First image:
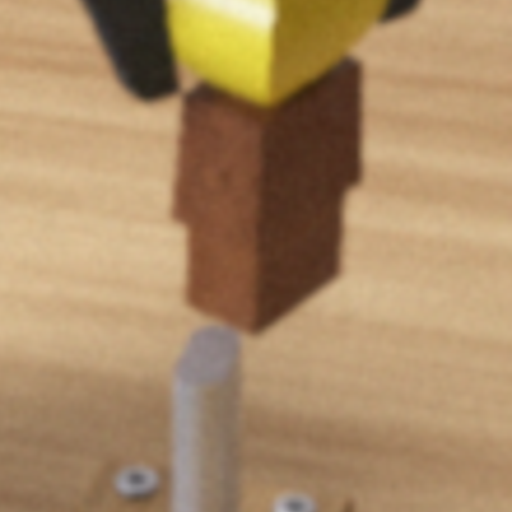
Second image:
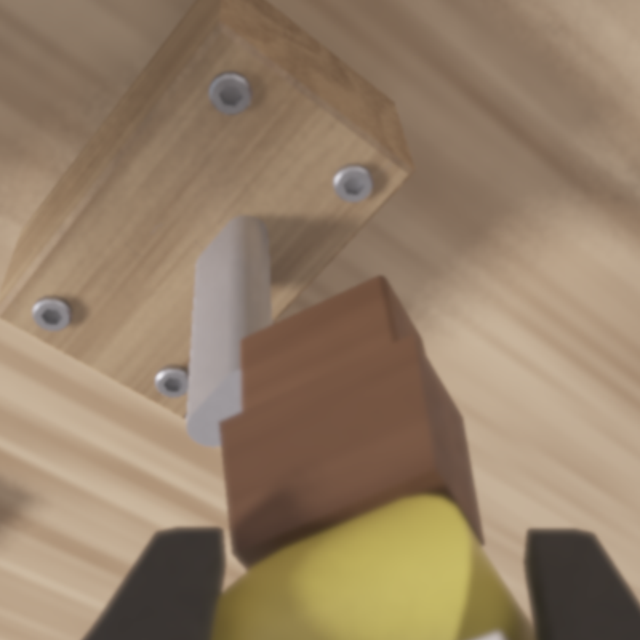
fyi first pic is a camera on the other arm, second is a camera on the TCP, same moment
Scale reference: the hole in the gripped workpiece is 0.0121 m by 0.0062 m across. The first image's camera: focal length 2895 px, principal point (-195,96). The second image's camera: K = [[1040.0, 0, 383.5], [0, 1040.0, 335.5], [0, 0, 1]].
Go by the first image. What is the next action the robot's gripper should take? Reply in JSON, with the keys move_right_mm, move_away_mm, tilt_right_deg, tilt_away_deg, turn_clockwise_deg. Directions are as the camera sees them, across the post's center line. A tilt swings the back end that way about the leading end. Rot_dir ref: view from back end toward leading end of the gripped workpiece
{"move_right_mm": -5.6, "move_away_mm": -11.7, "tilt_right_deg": -1, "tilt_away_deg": 2, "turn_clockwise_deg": -23}

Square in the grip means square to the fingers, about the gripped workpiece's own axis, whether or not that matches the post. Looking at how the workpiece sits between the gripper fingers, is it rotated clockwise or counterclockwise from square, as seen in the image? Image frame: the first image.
Counterclockwise

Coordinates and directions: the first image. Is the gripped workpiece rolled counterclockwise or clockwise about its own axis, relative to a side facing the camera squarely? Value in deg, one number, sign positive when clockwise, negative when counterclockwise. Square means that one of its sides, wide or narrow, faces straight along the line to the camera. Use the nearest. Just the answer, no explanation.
35.2
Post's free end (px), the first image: (208,354)
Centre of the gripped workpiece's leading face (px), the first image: (263,291)
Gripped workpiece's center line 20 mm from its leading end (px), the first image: (270,128)
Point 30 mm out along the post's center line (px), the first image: (209,96)
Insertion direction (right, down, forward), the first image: [0.06, 0.88, 0.47]
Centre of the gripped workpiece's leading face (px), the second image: (332,340)
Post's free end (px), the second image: (230,408)
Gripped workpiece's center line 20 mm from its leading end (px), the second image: (352,490)
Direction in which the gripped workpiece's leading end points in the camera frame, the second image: [-0.12, -0.61, 0.79]
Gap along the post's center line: 0.4 mm
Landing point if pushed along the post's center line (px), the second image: (332,338)
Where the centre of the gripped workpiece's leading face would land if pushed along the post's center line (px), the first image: (263,294)
